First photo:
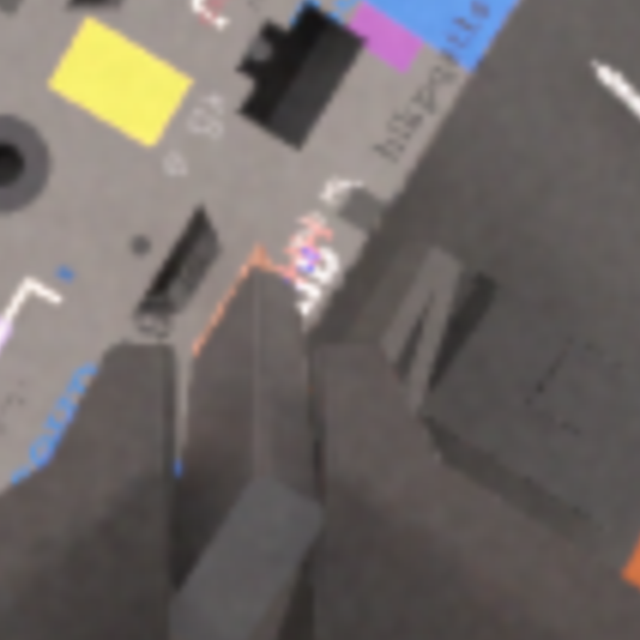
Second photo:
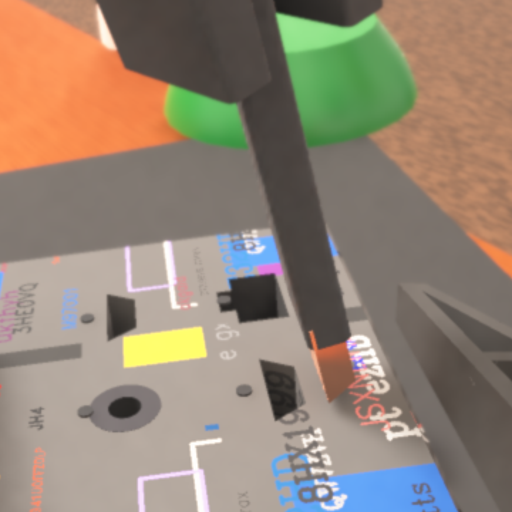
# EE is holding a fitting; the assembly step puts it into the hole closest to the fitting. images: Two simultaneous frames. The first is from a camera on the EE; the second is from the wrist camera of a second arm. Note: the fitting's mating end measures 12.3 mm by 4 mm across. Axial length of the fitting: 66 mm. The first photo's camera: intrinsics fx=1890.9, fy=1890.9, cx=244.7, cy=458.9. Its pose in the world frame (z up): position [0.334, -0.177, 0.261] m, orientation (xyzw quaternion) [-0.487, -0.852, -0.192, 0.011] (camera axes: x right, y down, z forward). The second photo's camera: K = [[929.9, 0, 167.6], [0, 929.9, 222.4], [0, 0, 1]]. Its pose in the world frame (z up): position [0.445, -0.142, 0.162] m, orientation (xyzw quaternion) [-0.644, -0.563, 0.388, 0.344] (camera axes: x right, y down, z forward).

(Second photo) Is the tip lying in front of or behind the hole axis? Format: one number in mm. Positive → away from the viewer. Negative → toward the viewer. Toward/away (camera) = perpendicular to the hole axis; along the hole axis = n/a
+1.2
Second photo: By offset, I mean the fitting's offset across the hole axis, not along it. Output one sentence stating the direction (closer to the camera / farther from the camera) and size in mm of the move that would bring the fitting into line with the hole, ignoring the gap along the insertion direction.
Move it 1.2 mm closer to the camera.
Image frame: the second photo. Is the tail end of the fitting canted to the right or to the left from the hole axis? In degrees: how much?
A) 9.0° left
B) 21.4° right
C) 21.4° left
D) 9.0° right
A
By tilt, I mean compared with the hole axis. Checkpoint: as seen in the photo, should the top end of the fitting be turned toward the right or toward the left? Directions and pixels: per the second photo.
right
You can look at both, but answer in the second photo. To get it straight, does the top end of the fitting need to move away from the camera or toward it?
Away
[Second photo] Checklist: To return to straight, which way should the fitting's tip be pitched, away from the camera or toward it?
The tip should be pitched 7.8° toward the camera.
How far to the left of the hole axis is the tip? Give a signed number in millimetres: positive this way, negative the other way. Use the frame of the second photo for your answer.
-6.2
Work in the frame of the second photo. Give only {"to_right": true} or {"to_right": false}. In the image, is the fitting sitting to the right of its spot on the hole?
{"to_right": true}
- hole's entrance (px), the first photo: (183, 270)
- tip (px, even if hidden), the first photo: (244, 305)
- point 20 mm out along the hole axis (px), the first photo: (225, 323)
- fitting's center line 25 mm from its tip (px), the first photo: (244, 379)
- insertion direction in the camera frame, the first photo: [-0.21, -0.32, 0.93]
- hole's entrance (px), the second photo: (283, 386)
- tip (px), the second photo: (332, 366)
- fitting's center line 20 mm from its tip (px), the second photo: (300, 240)
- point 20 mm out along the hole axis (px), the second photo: (273, 247)
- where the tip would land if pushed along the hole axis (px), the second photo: (332, 379)
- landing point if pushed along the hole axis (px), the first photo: (240, 300)
